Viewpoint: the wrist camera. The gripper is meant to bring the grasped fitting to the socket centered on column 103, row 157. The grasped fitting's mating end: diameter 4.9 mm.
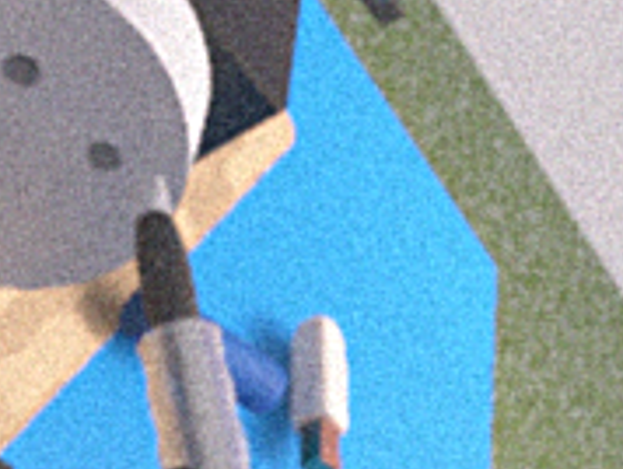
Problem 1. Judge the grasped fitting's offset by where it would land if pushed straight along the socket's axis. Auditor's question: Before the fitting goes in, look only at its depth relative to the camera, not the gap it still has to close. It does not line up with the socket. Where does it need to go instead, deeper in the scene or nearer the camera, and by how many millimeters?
Deeper in the scene, 2.5 mm

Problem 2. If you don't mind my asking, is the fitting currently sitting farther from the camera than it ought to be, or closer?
closer

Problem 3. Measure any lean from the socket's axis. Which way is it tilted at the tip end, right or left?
left

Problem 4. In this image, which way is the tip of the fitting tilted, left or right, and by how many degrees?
Left, 22.6 degrees

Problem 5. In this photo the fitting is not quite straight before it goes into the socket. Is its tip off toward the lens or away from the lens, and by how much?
Toward the lens, 9.5°
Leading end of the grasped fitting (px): (146, 184)
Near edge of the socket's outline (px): (107, 143)
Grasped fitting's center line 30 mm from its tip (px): (186, 375)
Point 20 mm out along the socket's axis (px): (69, 245)
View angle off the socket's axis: 36.9°
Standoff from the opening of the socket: 6.1 mm
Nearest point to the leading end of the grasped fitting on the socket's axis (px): (93, 182)
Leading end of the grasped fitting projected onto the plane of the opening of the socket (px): (153, 159)
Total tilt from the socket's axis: 24.4°
